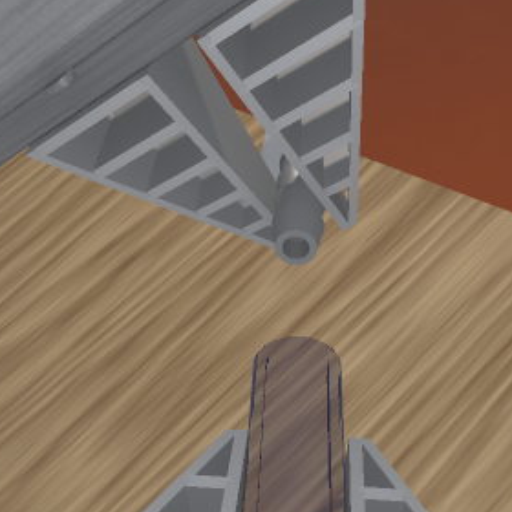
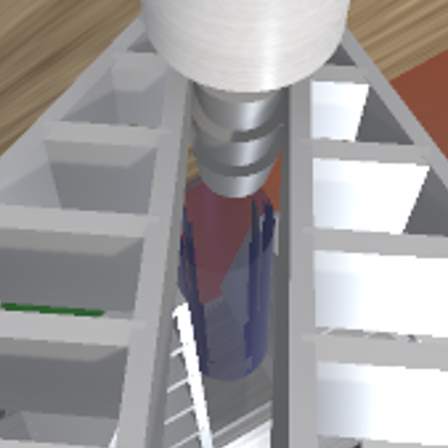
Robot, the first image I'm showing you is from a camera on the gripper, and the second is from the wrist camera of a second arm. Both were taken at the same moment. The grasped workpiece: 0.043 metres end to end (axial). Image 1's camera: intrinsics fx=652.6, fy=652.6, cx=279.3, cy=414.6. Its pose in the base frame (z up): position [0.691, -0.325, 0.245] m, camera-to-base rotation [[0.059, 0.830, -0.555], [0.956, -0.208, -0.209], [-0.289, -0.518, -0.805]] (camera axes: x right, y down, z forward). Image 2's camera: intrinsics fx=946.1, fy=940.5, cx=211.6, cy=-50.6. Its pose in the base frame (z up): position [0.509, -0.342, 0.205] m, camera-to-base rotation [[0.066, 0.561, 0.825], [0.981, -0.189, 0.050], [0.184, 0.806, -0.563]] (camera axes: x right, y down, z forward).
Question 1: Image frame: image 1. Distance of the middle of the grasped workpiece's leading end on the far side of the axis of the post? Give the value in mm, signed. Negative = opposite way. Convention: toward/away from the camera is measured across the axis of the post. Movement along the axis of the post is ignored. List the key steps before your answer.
Image 1: leading end at (297, 366), post at (295, 248)
Image 2: leading end at (220, 218), post at (234, 165)
Let g be the gap along the axis, d the offset away from image 1's camera, and s the offset to the right in image 1
s ≈ 1.8 mm
In image 1 it looks 18.0 mm out along the axis: 0.6 g + 0.8 d - 0.01 s = 18.0
In image 2 it looks 6.8 mm out along the axis: 0.49 g - 0.73 d - 0.49 s = 6.8
Solving: g = 23.3 mm, d = 5.1 mm
So: 5.1
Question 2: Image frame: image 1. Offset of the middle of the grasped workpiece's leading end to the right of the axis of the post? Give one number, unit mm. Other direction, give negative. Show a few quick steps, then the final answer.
Leading end at (297, 366), post at (295, 248)
Gap along the axis ≈ 23.3 mm
Pushed straight on, it lands at (304, 271)
Its miss has a component of 10.4 px right
Scale that way ≈ 5.67 px/mm
Offset = 10.4 / 5.67 = 1.8 mm
So: 1.8
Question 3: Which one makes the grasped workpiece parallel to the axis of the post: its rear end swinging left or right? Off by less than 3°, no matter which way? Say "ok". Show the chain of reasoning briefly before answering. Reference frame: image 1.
Leading end at (297, 366)
20 mm back along its center line: (295, 472)
If it were straight, that would be at (289, 473)
The difference has a component of 5.8 px right
At about 7.24 px/mm, that's 5.8 / 7.24 = 0.8 mm
Its rear end leans asin(0.8 / 20) = 2° that way, so its leading end points left
So: ok
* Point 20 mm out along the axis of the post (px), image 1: (288, 328)
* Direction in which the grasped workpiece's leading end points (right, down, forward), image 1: [0.03, -0.78, 0.63]
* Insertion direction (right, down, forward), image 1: [0.07, -0.78, 0.62]
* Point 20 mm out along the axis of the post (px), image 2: (228, 246)
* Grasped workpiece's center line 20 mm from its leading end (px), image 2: (223, 280)
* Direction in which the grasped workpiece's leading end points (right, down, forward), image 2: [-0.03, -0.66, -0.75]
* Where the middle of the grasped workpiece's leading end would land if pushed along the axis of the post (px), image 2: (225, 122)
